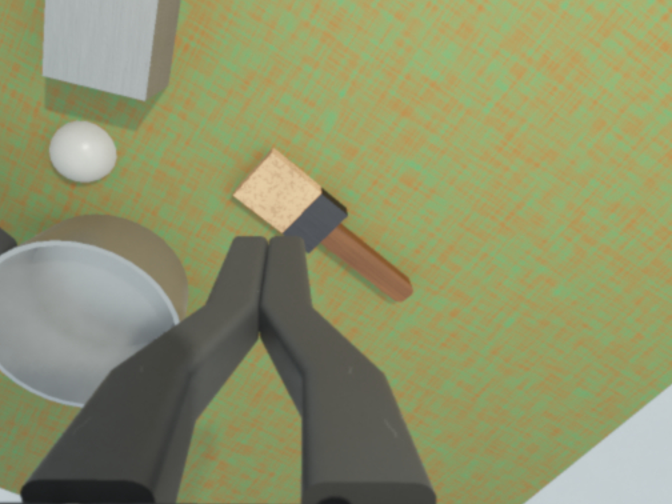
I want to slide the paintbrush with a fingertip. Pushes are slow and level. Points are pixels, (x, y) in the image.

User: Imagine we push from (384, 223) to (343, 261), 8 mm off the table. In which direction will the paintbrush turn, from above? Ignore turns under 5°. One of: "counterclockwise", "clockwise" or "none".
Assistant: clockwise
